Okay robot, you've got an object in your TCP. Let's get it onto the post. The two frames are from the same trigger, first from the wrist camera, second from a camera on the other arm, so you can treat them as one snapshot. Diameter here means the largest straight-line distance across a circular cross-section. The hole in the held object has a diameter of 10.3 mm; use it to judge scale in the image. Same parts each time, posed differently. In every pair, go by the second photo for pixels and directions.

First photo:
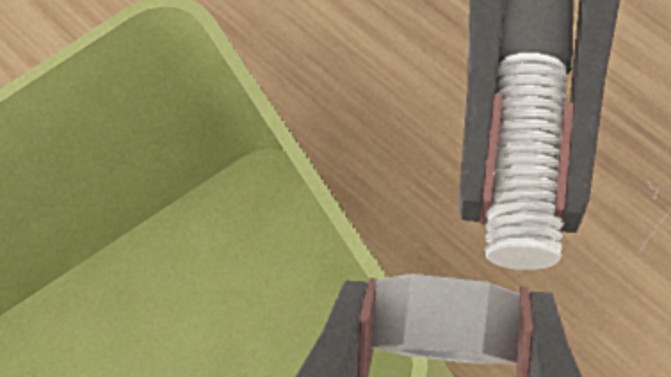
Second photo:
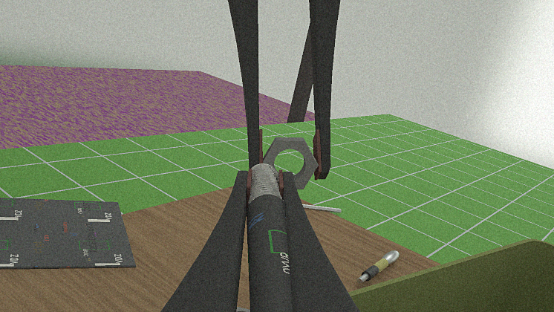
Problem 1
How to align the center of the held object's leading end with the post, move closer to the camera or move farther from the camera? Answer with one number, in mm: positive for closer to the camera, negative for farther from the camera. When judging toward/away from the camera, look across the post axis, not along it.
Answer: -0.4
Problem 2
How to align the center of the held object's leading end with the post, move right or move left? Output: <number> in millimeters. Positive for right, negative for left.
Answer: -9.3
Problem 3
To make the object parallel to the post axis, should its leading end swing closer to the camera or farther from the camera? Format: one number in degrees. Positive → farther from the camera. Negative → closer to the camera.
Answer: 11

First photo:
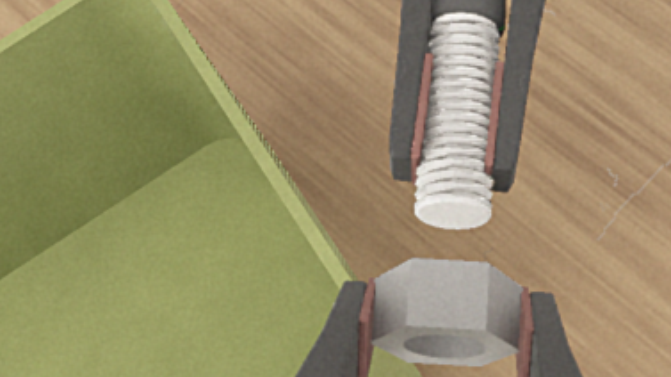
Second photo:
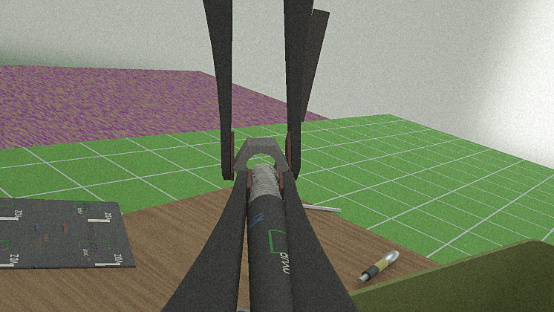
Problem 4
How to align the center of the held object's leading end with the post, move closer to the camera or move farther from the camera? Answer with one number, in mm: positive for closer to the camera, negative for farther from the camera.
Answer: 0.0
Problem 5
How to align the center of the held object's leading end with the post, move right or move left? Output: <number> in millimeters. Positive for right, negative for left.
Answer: 0.0
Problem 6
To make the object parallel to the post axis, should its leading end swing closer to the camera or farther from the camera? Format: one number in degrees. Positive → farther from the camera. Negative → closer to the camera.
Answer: 0

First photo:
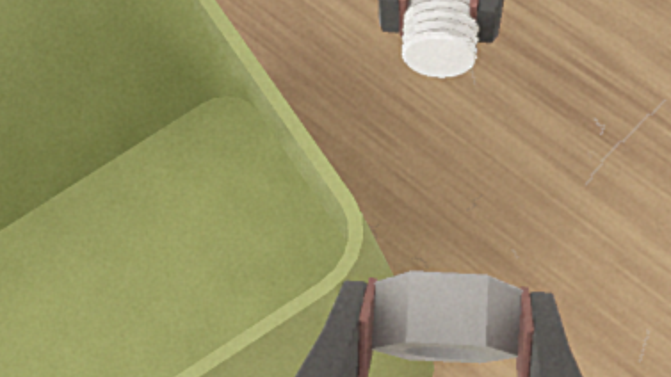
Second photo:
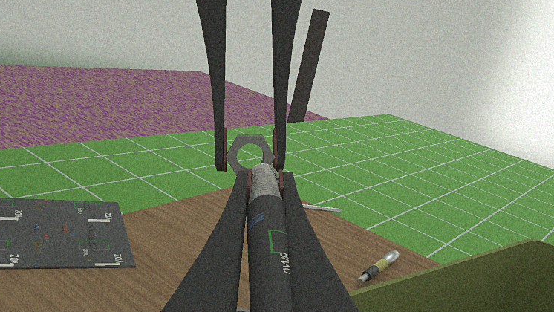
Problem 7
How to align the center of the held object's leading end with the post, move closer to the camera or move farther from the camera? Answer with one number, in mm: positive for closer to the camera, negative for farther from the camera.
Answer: 3.1
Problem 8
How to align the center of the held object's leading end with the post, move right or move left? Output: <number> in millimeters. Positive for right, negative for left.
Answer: 3.4
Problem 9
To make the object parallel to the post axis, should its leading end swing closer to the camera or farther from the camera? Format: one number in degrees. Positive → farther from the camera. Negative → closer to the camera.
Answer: 12
